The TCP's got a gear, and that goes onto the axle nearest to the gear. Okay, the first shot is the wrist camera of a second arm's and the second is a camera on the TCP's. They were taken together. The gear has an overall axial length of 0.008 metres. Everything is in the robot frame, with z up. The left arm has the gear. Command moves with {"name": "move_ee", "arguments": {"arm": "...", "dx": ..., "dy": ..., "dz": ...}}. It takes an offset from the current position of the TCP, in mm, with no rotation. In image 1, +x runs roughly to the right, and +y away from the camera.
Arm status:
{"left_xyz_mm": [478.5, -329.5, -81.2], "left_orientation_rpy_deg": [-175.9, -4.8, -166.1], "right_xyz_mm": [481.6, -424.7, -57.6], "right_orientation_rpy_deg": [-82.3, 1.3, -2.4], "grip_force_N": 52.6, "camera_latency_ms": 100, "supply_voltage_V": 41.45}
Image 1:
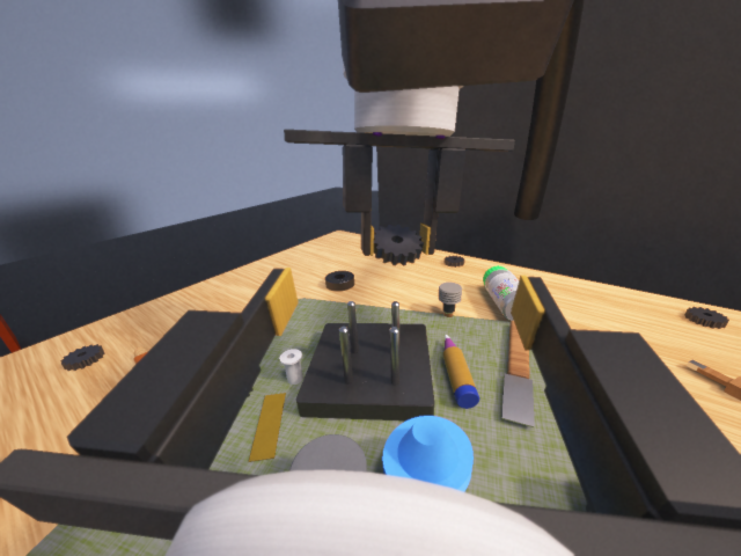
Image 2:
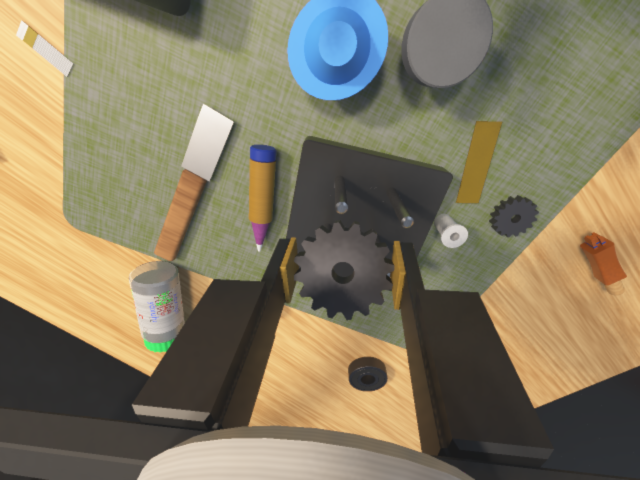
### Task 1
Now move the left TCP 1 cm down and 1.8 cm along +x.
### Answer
{"name": "move_ee", "arguments": {"arm": "left", "dx": 18.0, "dy": 0.0, "dz": -10.0}}
